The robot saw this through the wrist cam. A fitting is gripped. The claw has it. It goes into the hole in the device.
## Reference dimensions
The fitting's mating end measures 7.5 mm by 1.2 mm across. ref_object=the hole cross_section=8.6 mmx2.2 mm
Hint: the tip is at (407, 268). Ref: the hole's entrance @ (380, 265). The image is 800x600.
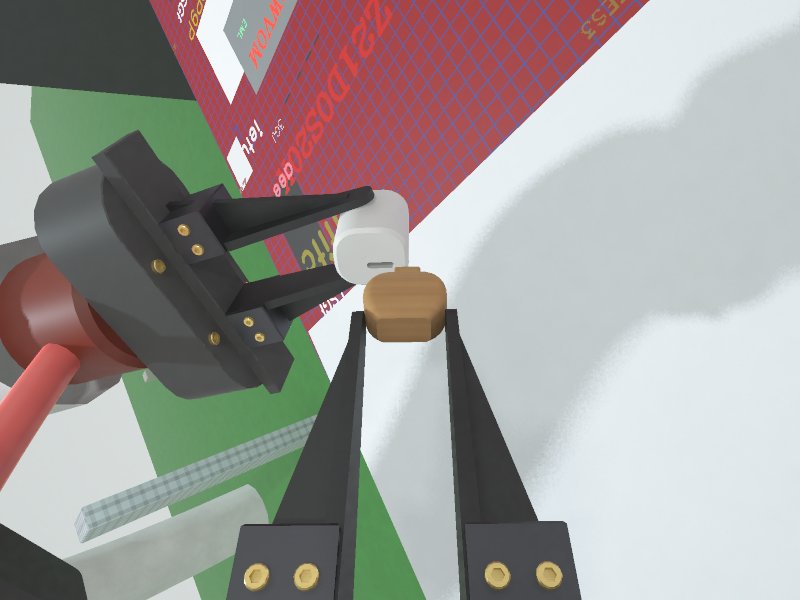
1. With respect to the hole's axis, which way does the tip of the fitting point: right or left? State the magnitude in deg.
right, 1.5 degrees
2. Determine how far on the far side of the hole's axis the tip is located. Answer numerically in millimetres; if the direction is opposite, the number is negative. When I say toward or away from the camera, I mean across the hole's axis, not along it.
-7
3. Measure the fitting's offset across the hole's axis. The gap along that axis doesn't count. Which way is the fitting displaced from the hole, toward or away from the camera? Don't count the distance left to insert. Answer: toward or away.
toward
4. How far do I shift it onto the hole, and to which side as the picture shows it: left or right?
8 mm to the left
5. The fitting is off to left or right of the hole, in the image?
Right
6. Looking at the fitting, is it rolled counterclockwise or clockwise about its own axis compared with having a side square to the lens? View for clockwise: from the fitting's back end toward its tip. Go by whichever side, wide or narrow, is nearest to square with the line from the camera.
counterclockwise
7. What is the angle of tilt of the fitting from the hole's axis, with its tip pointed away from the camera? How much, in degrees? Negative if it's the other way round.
3.0
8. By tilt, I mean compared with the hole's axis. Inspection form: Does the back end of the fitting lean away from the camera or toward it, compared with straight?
The back end leans 3.0° toward the camera.
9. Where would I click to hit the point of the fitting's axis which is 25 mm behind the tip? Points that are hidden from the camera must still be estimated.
(404, 319)
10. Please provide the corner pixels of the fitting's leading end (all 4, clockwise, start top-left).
(394, 266), (420, 266), (420, 269), (394, 270)
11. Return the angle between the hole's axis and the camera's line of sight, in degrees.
33.9 degrees
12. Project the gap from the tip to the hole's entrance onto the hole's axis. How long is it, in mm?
11 mm
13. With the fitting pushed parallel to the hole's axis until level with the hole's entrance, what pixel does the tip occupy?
(407, 248)
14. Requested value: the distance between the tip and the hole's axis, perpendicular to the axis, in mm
10 mm
